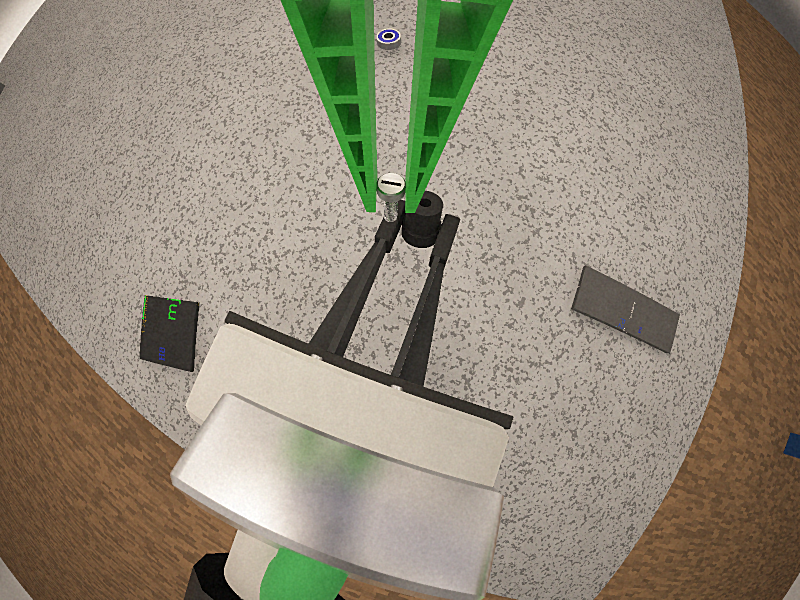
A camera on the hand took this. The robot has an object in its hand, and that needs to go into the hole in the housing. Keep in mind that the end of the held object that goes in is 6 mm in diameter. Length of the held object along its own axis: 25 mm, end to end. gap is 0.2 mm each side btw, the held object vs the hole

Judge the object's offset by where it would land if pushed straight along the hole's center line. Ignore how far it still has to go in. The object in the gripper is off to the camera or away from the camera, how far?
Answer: To the camera, 20 mm.

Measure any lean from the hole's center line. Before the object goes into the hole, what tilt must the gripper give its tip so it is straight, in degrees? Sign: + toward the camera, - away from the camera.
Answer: +12°

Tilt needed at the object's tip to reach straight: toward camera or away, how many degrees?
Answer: Toward, 12°

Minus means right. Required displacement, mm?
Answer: -16 mm
